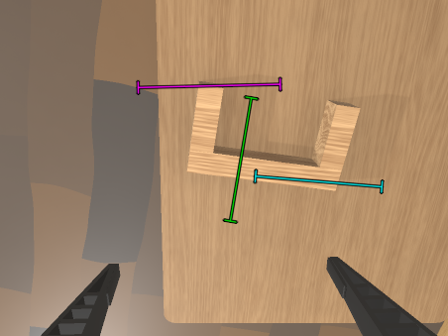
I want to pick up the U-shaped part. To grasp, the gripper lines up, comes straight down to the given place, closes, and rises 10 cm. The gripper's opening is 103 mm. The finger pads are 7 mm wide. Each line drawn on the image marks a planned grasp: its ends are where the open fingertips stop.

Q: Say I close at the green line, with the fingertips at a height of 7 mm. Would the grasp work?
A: Yes.
